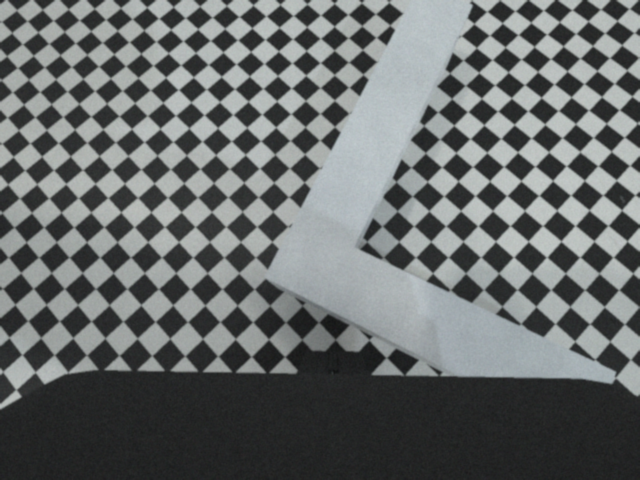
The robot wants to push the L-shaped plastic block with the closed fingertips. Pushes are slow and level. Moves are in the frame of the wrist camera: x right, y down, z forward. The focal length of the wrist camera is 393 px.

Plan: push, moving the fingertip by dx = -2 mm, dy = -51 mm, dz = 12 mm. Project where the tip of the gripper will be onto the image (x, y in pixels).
(328, 228)

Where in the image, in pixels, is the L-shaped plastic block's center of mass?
(401, 223)

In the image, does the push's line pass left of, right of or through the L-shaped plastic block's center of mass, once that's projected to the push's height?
Left of it

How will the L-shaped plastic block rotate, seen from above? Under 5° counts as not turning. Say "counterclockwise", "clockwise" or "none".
clockwise
